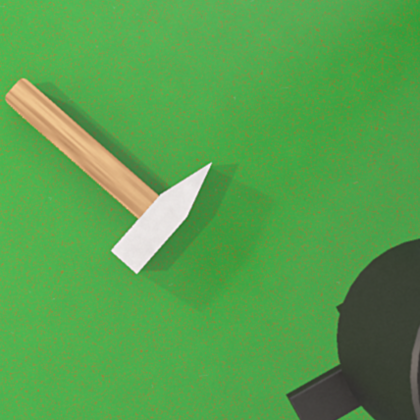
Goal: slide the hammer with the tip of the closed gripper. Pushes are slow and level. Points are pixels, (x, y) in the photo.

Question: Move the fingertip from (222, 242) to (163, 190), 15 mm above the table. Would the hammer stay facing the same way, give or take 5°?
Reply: No
